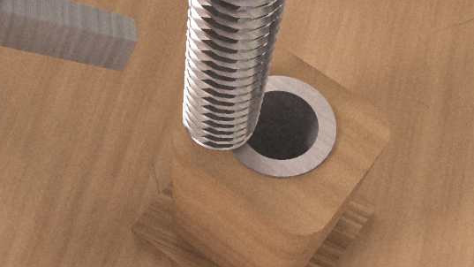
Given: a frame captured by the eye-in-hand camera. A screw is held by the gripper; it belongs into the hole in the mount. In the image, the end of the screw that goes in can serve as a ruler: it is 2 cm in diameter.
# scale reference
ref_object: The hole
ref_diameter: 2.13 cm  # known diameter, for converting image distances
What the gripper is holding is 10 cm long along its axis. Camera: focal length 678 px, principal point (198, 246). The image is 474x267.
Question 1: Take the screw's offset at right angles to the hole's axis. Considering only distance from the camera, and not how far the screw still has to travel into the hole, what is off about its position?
It is too close to the camera
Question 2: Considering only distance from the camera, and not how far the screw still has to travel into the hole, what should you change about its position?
Move it farther from the camera
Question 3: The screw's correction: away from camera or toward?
Away from the camera.
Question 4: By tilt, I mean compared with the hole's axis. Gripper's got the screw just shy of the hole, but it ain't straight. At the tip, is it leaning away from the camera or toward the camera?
Toward
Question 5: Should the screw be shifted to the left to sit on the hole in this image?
No
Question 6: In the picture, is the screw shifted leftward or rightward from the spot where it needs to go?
It's shifted leftward.
